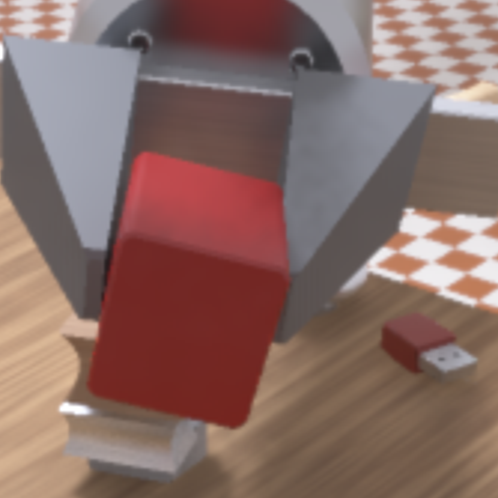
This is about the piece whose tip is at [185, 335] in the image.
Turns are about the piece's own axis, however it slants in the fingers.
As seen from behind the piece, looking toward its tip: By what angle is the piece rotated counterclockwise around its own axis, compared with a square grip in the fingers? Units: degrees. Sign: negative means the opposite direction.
7

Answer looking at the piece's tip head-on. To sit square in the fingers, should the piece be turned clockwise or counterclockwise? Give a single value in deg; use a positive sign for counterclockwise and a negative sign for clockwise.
7

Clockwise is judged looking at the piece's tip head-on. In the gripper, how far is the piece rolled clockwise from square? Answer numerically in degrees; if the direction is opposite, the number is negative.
7
